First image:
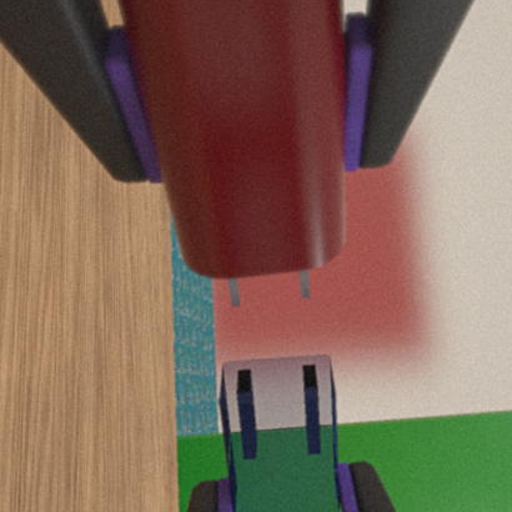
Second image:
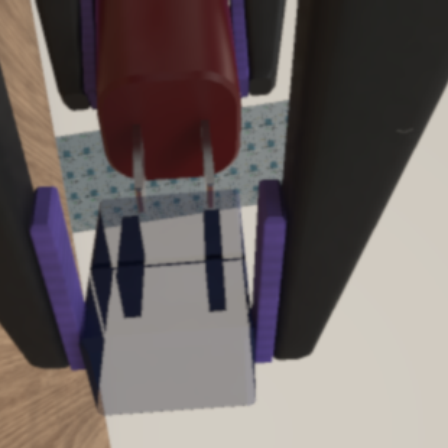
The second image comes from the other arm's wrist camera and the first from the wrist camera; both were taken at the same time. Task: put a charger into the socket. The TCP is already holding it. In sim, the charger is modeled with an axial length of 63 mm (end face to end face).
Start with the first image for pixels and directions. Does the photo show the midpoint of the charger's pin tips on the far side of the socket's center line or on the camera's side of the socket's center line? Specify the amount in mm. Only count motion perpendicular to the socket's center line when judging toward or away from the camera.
far side, 3.7 mm
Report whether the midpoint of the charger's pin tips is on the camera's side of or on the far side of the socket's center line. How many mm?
far side, 3.7 mm
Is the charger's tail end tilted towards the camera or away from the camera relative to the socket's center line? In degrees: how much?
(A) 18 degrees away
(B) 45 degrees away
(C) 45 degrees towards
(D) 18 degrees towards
D
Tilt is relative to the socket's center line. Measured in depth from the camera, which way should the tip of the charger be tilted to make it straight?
Toward the camera
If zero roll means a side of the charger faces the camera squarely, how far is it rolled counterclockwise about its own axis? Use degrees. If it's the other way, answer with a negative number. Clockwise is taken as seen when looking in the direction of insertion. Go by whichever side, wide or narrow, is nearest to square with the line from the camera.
-1
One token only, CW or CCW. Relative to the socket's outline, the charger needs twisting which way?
CW
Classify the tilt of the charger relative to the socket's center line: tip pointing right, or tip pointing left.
right
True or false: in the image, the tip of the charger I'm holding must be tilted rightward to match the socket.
False
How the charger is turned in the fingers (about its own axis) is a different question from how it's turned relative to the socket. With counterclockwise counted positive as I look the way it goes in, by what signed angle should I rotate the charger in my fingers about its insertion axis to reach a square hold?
-3°
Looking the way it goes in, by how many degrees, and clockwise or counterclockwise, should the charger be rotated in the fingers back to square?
It should be rotated 3° clockwise back to square.
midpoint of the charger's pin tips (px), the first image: (270, 291)
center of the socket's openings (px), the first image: (276, 378)
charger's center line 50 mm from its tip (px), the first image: (237, 30)
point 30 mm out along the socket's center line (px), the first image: (265, 234)
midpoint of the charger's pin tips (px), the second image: (175, 199)
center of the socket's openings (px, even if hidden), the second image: (173, 233)
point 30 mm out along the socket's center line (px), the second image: (174, 145)
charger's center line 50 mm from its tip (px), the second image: (163, 12)
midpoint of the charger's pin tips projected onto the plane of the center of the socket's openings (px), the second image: (175, 253)
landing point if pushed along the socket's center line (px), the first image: (276, 366)
